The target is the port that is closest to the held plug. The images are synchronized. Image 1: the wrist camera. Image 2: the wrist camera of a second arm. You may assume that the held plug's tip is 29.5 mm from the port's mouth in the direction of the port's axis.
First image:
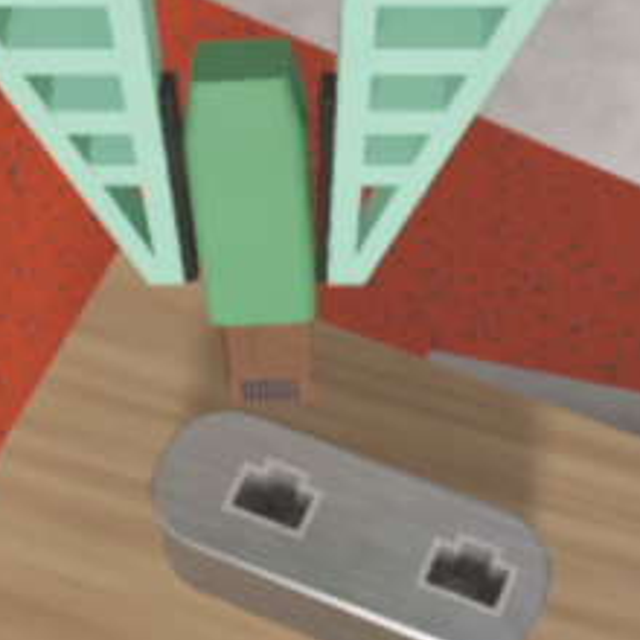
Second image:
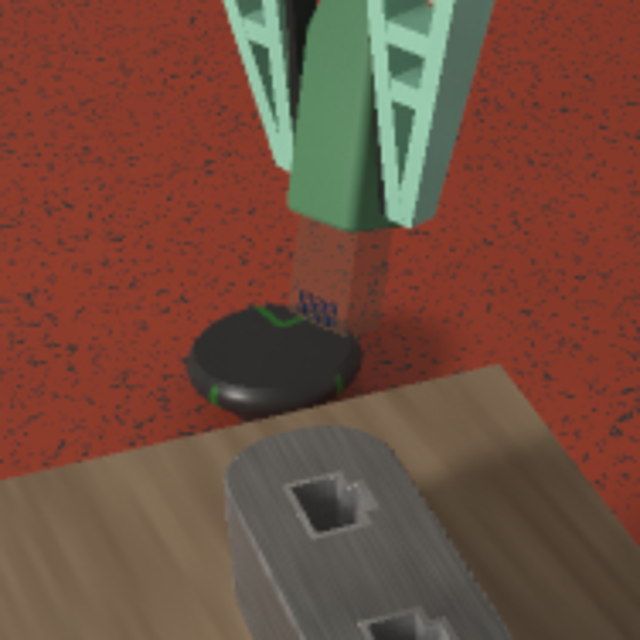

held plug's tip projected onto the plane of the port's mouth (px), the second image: [345, 495]
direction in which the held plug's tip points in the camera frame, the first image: [0.06, 0.62, 0.78]
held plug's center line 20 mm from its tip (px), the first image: [259, 264]

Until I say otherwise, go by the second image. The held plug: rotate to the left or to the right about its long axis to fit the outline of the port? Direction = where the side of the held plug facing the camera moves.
left
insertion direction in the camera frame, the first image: [0.00, 0.37, 0.93]

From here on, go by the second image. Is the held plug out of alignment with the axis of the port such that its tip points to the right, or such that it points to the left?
left
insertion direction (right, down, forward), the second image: [0.07, 0.86, 0.51]
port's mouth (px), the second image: [326, 504]
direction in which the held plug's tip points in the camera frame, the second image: [-0.12, 0.95, 0.28]

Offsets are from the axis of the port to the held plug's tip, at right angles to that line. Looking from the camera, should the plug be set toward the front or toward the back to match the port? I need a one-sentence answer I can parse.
It should be set toward the front.

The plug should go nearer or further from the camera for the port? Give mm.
Nearer, 2 mm.
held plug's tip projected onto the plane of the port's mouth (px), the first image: [274, 481]

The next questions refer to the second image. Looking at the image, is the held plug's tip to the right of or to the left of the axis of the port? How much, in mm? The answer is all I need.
right, 3 mm

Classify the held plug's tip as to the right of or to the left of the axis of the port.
right

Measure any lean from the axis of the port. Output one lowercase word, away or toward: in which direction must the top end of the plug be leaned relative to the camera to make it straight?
toward
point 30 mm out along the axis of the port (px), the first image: [269, 405]
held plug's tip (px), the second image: [333, 321]
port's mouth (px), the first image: [272, 500]
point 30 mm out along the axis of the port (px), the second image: [313, 327]
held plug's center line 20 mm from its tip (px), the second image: [350, 181]
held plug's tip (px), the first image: [271, 386]

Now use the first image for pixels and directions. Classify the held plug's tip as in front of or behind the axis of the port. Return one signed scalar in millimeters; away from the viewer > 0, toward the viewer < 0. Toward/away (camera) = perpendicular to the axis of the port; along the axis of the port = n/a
3

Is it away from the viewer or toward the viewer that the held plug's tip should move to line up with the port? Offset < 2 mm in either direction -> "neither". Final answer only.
toward
